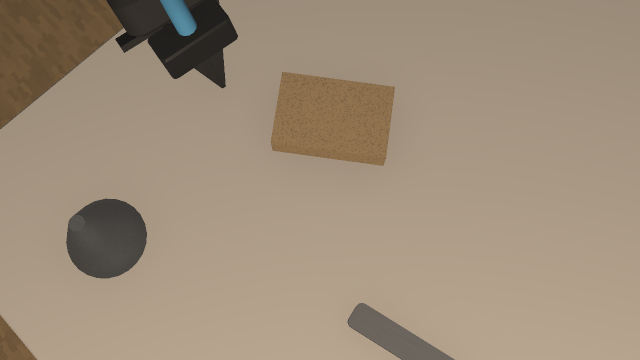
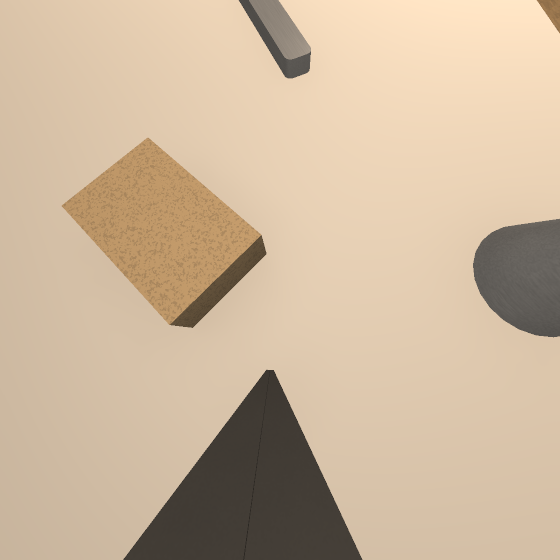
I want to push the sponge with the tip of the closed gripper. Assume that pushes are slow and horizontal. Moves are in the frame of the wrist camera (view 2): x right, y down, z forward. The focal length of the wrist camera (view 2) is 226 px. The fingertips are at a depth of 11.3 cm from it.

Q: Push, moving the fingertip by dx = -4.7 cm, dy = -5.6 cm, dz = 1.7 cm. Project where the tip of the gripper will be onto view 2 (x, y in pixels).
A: (190, 263)

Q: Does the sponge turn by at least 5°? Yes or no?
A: No
